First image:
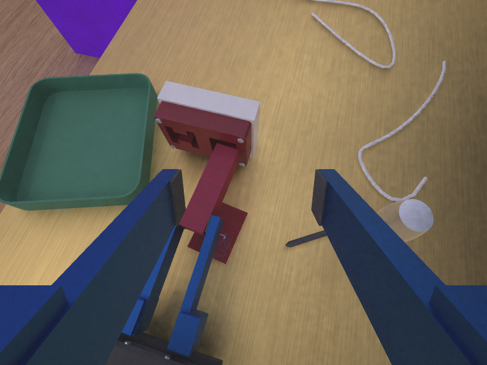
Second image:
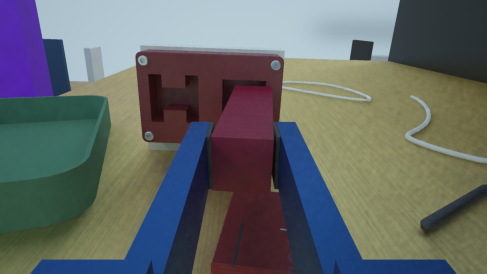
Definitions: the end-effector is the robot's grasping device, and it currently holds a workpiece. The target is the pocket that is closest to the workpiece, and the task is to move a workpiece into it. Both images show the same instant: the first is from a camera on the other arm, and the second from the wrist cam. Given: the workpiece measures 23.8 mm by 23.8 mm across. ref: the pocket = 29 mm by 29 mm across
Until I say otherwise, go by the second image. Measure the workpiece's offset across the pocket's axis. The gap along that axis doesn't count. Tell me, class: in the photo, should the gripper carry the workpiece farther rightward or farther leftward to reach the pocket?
It should carry it farther leftward.
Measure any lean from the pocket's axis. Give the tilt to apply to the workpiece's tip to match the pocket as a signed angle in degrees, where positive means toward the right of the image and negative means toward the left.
-5°
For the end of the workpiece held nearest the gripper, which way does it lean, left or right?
left
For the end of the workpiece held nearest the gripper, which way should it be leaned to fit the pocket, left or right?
right
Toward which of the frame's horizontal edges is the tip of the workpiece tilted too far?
Toward the top edge
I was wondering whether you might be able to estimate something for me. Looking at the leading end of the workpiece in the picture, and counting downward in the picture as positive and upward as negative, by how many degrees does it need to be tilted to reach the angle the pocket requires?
+2°
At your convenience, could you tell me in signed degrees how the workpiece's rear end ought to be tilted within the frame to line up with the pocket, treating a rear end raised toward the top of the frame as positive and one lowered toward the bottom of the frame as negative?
+2°
